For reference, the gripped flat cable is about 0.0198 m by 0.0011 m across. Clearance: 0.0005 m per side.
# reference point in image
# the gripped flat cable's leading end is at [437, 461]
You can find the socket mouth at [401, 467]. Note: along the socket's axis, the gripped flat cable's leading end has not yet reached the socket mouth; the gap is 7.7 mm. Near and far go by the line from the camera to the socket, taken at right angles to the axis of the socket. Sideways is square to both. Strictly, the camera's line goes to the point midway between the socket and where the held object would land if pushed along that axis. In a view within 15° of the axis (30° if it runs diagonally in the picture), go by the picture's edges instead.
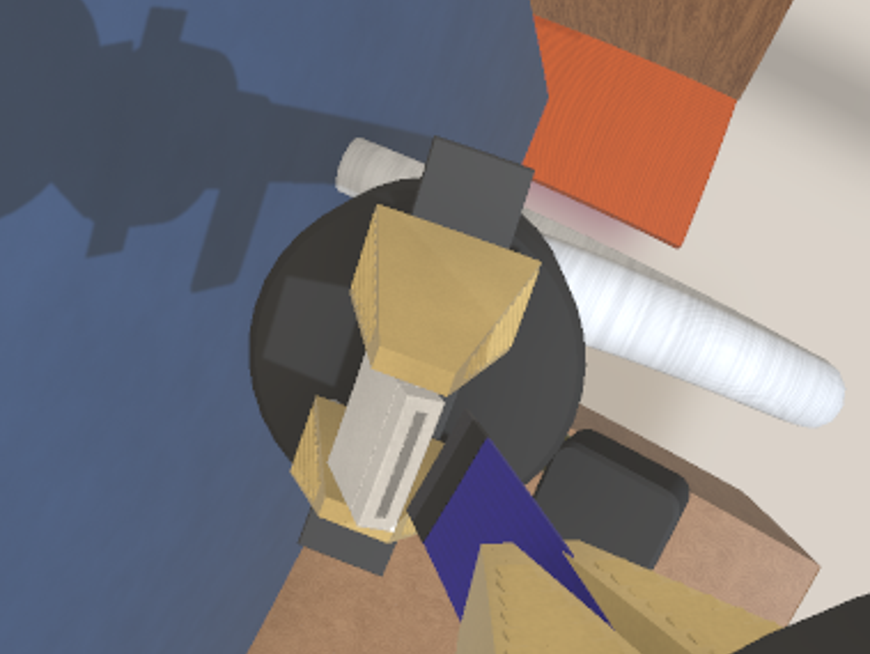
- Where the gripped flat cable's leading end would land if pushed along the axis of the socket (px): [422, 439]

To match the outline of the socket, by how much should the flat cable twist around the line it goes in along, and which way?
Anticlockwise, 9°.
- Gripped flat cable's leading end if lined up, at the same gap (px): [415, 490]

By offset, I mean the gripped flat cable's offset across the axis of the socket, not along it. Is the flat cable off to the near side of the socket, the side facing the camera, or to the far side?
near

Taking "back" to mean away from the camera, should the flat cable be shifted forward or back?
back

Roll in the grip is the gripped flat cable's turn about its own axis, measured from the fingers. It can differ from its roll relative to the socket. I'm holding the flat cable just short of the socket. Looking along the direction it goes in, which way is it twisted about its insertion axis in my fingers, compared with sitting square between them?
Clockwise

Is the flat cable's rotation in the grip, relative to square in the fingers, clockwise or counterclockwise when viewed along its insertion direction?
Clockwise

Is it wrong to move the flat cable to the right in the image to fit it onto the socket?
Yes
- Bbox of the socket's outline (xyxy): [375, 412, 427, 519]

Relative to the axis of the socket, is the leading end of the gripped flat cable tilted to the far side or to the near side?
Far side

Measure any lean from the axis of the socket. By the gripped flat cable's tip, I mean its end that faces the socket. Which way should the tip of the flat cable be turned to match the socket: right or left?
Left
